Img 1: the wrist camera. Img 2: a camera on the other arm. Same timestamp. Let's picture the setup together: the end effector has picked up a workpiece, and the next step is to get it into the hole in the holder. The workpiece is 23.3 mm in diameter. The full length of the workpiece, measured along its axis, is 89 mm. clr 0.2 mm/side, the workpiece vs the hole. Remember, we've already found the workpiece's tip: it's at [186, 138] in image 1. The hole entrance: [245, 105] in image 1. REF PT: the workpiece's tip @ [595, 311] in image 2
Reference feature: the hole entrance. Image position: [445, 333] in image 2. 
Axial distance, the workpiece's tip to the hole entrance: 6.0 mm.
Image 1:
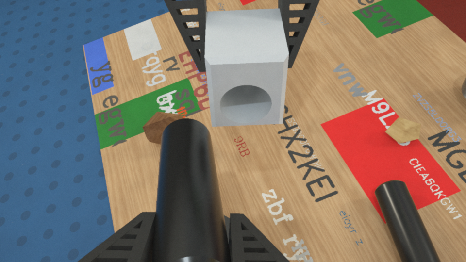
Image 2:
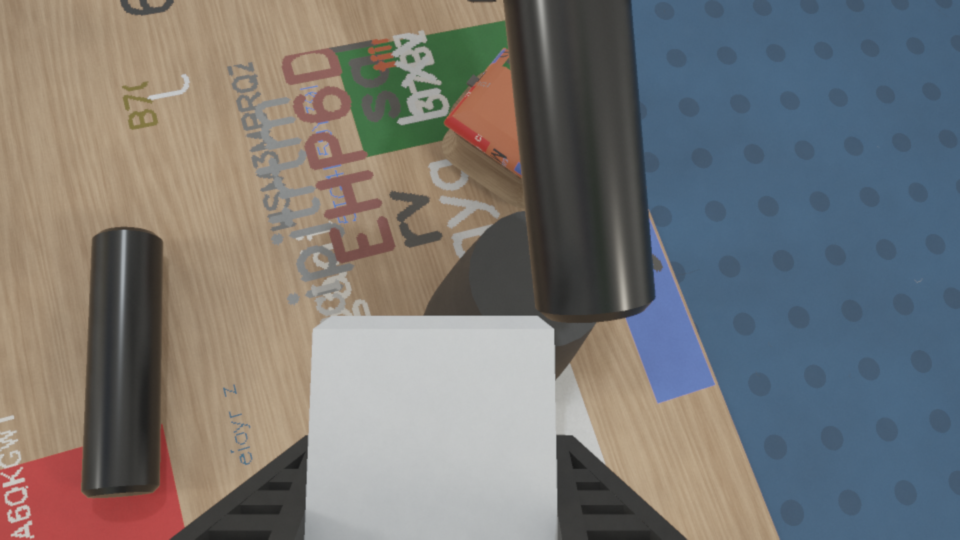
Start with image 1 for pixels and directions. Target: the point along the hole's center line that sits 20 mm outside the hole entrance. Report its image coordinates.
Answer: [248, 137]
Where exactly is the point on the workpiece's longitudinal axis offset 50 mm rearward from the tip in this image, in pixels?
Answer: [189, 204]
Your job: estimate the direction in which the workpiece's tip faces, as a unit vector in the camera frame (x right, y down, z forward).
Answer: [-0.13, -0.46, 0.88]
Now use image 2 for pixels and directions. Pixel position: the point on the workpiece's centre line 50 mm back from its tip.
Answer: [571, 48]
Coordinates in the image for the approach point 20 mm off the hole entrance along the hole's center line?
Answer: [446, 223]
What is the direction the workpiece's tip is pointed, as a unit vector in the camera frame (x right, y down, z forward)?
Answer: [0.11, 0.98, 0.15]
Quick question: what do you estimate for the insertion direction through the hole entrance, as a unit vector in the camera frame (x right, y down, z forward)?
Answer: [0.00, 0.98, -0.19]
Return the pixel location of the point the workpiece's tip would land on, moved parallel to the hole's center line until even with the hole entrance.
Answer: [596, 342]
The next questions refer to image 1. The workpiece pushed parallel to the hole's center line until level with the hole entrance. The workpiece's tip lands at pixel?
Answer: [186, 129]
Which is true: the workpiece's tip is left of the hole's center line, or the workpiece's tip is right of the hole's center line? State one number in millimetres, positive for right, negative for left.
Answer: -27.5
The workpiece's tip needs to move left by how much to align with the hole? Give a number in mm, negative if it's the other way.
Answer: -27.5
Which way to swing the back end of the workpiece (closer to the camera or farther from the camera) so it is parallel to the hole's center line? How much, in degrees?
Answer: farther, 20°
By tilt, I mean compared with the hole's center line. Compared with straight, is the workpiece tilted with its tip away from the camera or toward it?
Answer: It's tilted with its tip away from the camera.
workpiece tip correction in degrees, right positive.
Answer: 5
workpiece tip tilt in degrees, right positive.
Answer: -5
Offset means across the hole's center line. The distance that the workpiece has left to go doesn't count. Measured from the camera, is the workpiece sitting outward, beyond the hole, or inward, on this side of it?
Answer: Outward
